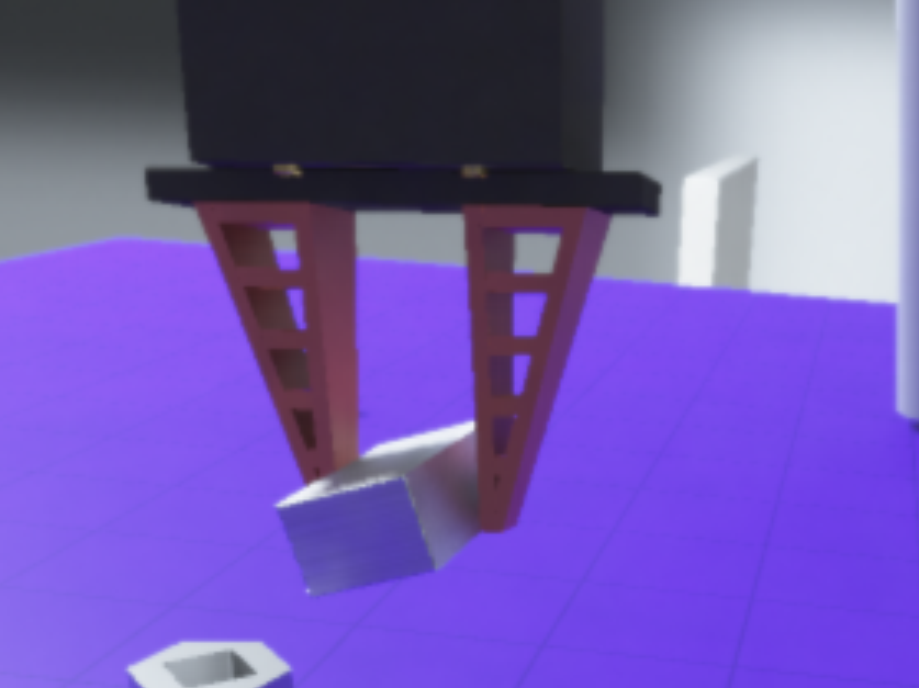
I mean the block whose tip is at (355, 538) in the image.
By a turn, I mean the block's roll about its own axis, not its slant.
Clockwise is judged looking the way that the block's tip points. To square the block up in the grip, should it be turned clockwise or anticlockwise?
anticlockwise
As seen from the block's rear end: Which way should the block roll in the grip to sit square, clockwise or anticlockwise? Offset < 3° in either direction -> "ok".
anticlockwise
